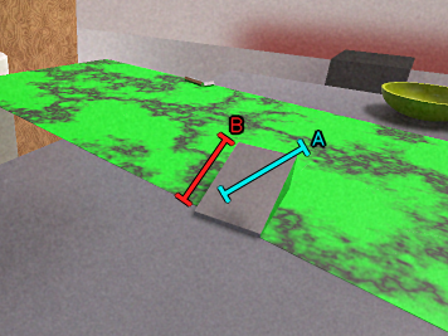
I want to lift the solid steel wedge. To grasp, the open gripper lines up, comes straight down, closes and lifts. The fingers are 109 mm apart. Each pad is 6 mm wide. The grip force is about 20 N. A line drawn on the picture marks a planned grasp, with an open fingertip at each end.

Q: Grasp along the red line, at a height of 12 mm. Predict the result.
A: The fingers miss it, and close on air.
